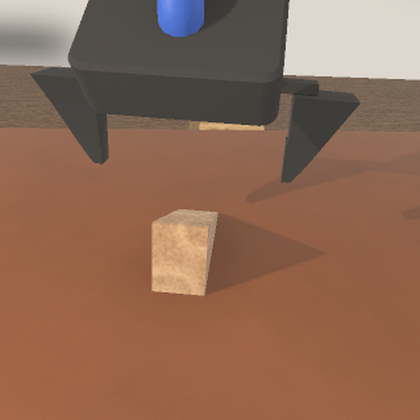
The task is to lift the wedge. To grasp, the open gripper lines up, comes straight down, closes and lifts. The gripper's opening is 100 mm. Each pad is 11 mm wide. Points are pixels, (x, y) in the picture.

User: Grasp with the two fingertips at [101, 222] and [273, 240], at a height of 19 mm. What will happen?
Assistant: It's held firmly, and lifts cleanly.
